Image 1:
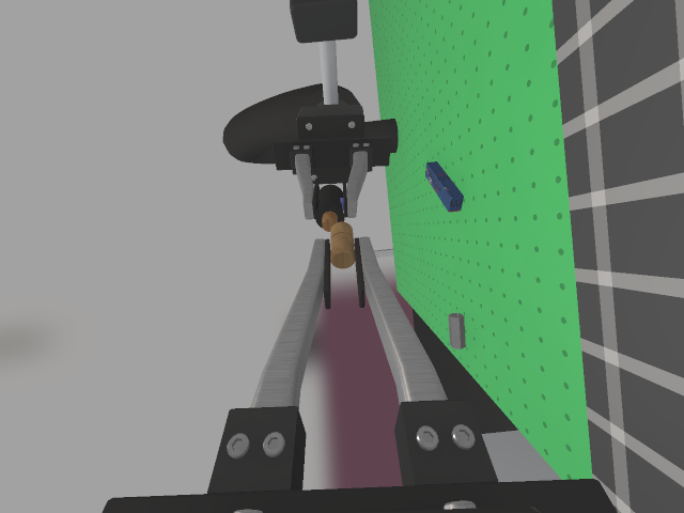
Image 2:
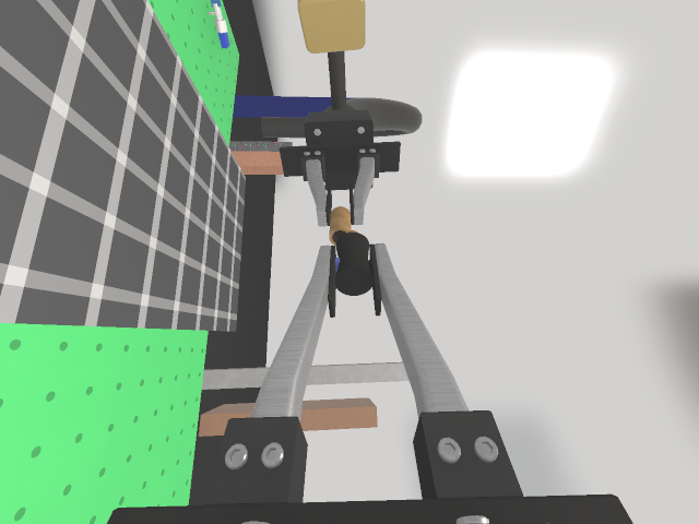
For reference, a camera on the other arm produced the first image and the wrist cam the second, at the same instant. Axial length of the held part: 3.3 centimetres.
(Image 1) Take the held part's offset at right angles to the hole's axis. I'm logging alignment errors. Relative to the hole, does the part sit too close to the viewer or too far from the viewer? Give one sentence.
It sits too close to the viewer.
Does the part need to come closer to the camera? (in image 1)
No.
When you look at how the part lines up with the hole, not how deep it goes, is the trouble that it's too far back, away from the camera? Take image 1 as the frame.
No
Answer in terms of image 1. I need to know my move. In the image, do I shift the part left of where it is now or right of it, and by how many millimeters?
Right of it, 6.3 mm
